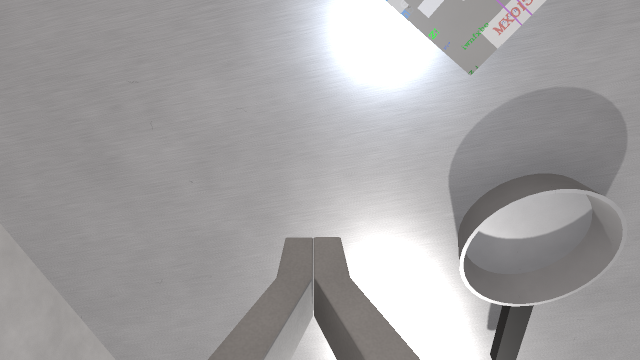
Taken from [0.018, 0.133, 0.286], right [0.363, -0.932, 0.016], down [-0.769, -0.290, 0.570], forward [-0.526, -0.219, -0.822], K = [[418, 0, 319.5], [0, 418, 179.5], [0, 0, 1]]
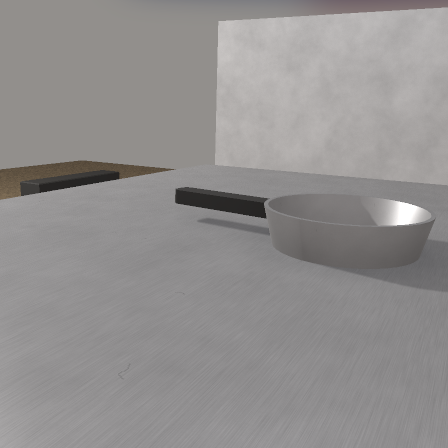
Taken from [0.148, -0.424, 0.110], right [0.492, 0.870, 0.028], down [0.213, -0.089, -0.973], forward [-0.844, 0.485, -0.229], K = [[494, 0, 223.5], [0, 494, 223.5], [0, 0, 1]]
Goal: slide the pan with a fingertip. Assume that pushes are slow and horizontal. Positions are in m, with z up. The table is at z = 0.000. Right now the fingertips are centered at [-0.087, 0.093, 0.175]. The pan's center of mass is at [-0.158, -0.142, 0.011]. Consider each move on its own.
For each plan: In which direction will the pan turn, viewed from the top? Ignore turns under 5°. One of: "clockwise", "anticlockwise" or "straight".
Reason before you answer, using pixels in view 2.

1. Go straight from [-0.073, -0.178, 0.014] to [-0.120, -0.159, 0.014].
Center of mass: [333, 231]
Path: [378, 261] to [350, 241]
Looking along the push, its line passes 0.002 m left of the center of mass.
That leaves almost no lever to turn it.
Answer: straight

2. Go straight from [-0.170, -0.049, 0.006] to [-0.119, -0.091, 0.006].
Center of mass: [333, 231]
Path: [397, 224] to [410, 242]
Looking along the push, its line passes 0.063 m left of the center of mass.
Pushing on the left turns it clockwise.
Answer: clockwise

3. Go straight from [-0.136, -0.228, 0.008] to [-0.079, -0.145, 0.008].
Center of mass: [333, 231]
Path: [262, 253] to [405, 260]
Looking along the push, its line passes 0.067 m right of the center of mass.
Pushing on the right turns it counterclockwise.
Answer: anticlockwise

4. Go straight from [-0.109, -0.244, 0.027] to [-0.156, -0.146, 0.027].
Center of mass: [333, 231]
Path: [267, 240] to [332, 214]
The line of the push goes through the center of mass.
That leaves almost no lever to turn it.
Answer: straight

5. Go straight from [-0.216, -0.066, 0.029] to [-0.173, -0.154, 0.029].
Center of mass: [333, 231]
Path: [353, 194] to [312, 208]
Looking along the push, its line passes 0.019 m right of the center of mass.
Pushing on the right turns it counterclockwise.
Answer: anticlockwise
